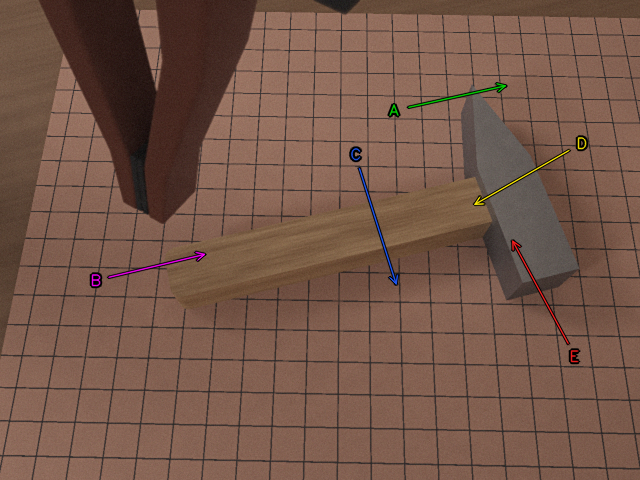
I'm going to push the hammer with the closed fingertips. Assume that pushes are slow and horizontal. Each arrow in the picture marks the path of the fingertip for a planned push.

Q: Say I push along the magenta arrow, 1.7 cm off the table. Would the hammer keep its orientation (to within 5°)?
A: Yes.
